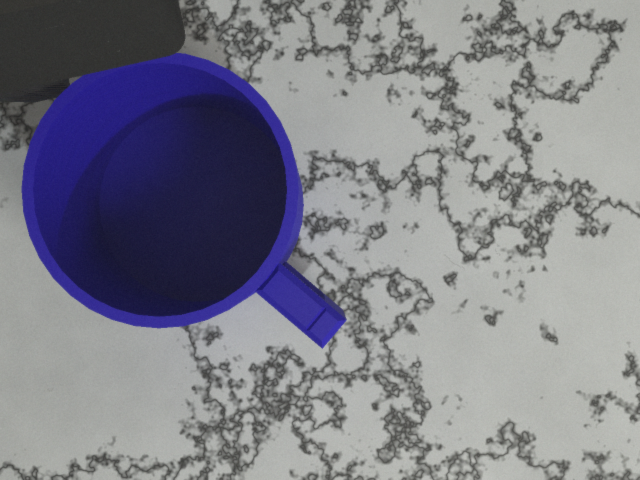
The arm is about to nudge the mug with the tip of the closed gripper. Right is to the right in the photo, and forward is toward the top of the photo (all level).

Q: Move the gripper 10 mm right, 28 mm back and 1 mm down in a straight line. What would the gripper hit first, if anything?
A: The mug
